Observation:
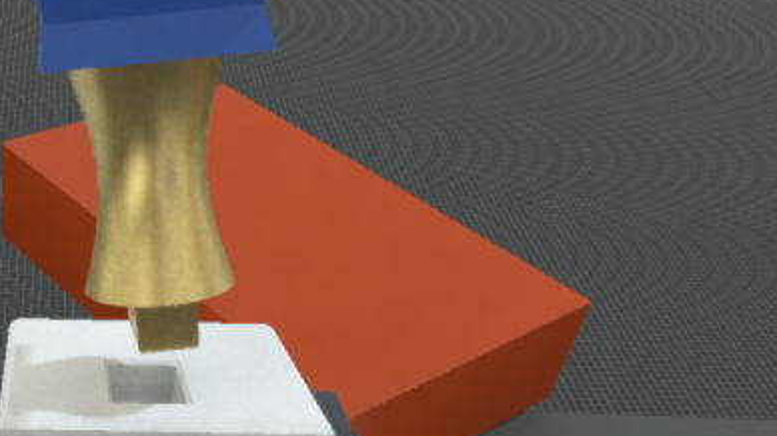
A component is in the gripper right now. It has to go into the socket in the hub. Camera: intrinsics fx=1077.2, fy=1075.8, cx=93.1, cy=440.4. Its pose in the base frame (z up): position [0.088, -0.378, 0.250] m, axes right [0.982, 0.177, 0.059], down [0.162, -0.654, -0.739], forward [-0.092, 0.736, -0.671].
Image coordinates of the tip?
(163, 336)
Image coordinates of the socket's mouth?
(146, 380)
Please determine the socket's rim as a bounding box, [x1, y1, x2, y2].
[107, 360, 188, 402]
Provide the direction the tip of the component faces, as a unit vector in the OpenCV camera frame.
[0.09, 0.92, 0.37]
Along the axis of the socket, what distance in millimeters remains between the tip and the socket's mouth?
6.6 mm
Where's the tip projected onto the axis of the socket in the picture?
(148, 335)
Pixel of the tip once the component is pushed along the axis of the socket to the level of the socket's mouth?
(160, 382)
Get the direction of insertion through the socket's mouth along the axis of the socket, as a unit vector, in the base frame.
[0.08, -0.30, -0.95]
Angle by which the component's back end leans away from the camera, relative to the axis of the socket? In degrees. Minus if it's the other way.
1
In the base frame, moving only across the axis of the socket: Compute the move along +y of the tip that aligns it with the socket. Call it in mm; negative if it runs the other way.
0.2
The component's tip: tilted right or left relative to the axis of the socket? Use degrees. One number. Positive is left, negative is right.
-7
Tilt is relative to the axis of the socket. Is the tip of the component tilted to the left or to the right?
The tip is tilted to the right.
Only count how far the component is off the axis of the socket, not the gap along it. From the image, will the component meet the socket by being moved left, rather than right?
Yes
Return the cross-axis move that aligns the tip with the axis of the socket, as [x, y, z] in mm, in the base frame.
[-2.0, 0.2, -0.2]
